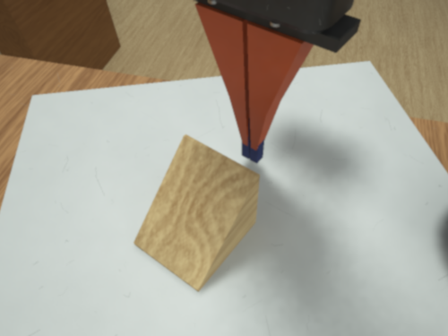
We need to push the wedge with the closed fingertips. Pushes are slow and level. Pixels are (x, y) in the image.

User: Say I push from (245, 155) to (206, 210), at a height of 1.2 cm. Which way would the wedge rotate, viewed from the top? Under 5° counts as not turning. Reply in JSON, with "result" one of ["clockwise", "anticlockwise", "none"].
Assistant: {"result": "none"}

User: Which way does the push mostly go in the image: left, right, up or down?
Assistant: down
